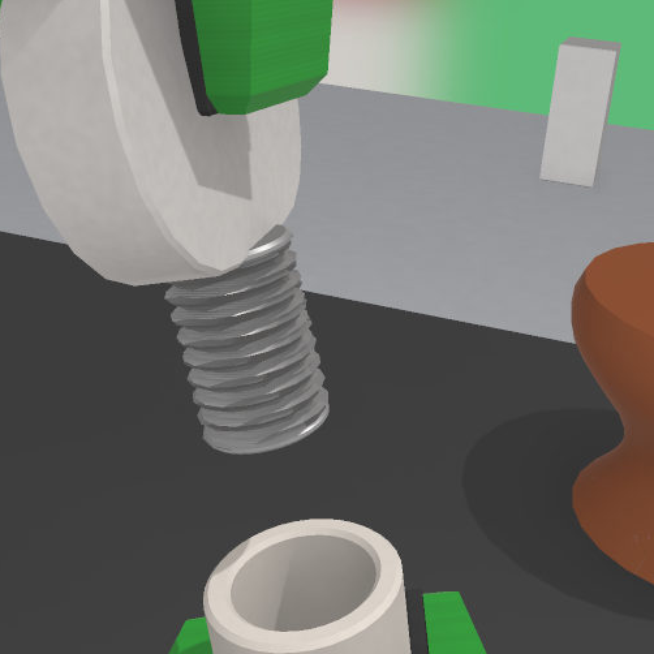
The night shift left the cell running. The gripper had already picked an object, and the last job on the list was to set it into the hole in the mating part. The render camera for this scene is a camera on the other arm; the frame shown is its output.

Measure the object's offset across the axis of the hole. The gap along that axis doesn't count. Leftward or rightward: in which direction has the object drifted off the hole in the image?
Leftward
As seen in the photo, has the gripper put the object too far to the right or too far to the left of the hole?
It has put it too far to the left.
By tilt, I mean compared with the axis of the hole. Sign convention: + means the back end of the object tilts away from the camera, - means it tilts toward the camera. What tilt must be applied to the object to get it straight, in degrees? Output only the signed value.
-3.1
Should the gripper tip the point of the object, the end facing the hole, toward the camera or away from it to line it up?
Away from it
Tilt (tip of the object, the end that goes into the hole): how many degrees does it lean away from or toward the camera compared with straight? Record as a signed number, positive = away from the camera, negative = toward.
-3.1°
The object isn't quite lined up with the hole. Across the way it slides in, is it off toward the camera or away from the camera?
away
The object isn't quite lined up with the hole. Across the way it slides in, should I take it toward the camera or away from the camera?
toward
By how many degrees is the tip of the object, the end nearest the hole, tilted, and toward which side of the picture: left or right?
4.4° to the right
